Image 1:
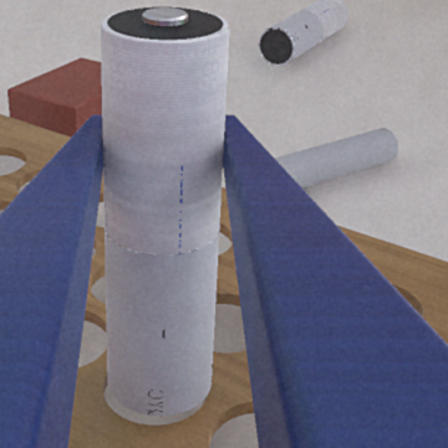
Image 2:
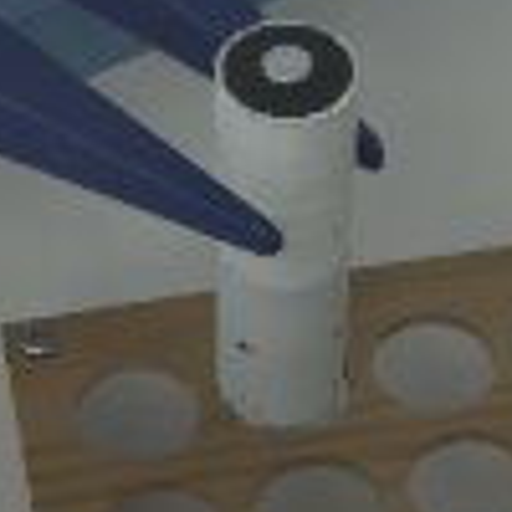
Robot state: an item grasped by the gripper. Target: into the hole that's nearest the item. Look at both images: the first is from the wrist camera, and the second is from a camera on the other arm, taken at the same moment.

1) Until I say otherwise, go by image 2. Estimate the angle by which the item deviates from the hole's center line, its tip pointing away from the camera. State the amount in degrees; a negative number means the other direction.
1.2

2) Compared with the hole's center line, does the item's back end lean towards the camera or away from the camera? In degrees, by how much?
Towards, 1.2 deg

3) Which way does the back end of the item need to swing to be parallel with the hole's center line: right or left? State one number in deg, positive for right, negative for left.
-0.1

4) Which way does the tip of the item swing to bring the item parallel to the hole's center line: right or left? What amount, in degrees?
Right, 0.1 deg
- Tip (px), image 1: (159, 380)
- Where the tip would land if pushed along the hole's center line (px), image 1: (159, 388)
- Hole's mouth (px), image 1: (155, 385)
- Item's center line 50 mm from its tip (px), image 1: (163, 119)
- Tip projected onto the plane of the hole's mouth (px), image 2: (280, 385)
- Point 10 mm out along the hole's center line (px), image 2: (287, 343)
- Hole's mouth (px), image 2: (286, 385)
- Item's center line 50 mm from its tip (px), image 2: (285, 149)
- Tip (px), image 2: (280, 377)

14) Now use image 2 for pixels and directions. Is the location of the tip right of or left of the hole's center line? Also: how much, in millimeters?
Left, 1.0 mm

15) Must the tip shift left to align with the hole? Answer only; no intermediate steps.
No
